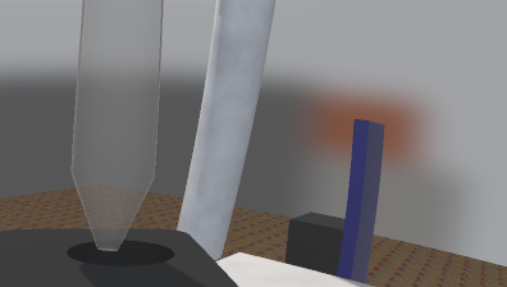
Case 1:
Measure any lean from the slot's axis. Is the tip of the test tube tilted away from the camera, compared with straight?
No
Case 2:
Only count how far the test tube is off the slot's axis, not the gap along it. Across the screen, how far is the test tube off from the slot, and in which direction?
1.5 mm to the left
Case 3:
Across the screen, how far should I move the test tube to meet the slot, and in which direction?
1.5 mm to the right
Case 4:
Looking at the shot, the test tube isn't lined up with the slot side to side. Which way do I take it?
Right
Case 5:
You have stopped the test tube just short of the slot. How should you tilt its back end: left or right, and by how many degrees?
Left, 3°
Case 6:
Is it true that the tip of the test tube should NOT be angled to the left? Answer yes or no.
yes
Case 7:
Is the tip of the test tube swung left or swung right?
It's swung left.
